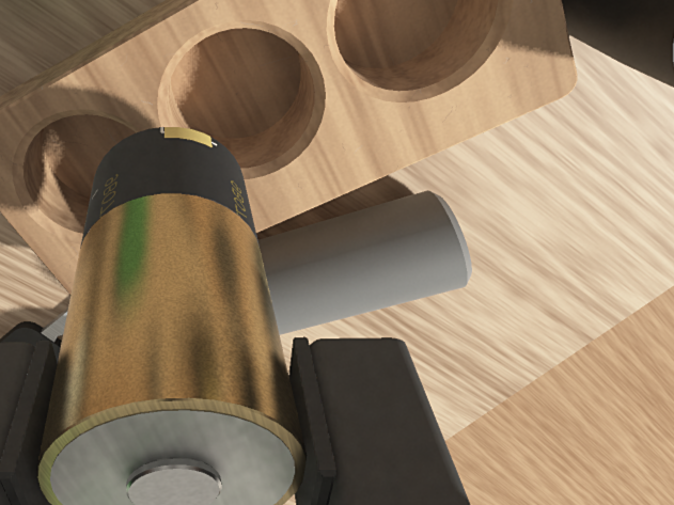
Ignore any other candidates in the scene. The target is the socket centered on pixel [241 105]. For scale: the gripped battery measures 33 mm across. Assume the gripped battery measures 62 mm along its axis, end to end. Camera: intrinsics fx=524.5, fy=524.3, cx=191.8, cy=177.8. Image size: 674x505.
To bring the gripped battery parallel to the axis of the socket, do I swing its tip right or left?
Right

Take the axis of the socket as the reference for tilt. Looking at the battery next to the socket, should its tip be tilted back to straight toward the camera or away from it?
Its tip should be tilted back away from the camera.

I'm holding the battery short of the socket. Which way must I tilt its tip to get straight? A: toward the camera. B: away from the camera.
B

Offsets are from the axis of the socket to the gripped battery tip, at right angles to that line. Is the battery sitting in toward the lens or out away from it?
out

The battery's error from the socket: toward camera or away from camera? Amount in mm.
Away from camera, 15.2 mm.
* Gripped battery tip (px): [169, 192]
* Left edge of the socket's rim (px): [166, 108]
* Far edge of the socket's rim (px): [240, 172]
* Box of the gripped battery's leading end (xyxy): [93, 126, 244, 248]
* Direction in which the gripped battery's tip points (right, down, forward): [-0.05, -0.56, 0.83]
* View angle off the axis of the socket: 21°
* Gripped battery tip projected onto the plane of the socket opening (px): [171, 168]
